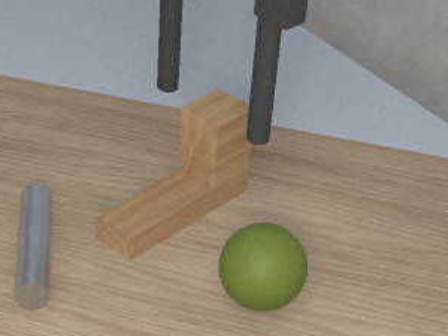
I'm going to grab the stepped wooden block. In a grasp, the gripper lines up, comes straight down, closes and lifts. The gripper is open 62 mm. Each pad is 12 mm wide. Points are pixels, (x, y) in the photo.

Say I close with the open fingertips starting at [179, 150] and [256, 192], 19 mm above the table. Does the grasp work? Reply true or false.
true
